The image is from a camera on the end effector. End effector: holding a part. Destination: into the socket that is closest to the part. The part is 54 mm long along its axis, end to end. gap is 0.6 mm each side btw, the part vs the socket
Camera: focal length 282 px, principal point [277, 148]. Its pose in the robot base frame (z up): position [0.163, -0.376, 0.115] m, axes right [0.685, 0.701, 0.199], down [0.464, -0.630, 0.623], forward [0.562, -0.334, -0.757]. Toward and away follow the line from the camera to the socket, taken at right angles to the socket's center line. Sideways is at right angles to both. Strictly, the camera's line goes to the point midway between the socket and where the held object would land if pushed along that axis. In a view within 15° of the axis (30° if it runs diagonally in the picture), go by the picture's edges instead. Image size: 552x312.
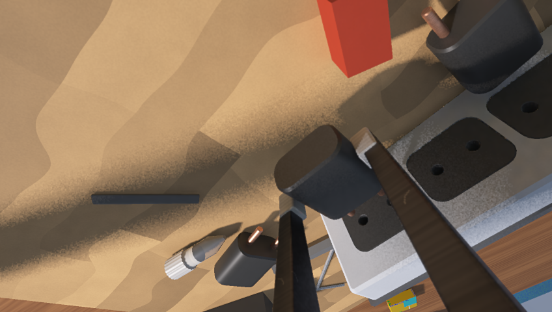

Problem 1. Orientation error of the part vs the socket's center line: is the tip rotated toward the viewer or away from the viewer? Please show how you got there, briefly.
If it were straight, the part would be seen about 36° from end-on
It's seen about 33° from end-on
Its tail end leans 36 - 33 = 3° toward the viewer, so its tip points away from the viewer
So: away

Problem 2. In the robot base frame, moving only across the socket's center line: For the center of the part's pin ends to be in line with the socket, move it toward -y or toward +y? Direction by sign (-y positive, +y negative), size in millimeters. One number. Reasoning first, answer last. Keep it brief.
Move toward the bottom of the picture ≈ 0.2 mm, along [0.00, -0.93, 0.38]
Move away from the viewer ≈ -0.4 mm, along [0.00, -0.38, -0.93]
y: 0.2 × -0.93 + -0.4 × -0.38 = 0.0 mm
So: 0.0

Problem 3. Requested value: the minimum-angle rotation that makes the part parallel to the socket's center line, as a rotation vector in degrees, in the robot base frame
[0, -2, 1]

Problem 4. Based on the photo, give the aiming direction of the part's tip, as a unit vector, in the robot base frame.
[1.00, -0.03, -0.04]

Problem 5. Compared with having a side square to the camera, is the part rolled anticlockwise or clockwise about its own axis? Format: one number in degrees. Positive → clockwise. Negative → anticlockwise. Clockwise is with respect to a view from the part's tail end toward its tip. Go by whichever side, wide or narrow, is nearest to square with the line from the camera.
22

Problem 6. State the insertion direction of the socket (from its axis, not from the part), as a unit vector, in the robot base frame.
[1.00, 0.00, 0.00]

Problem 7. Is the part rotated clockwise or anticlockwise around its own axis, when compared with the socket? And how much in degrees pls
0°

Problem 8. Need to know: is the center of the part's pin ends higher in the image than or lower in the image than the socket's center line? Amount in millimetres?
higher, 0.2 mm
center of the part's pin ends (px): [366, 202]
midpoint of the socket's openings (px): [377, 210]
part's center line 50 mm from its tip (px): [309, 161]
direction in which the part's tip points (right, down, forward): [0.66, 0.45, 0.60]
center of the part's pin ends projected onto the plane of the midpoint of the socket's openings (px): [376, 209]
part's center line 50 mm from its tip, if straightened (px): [306, 160]
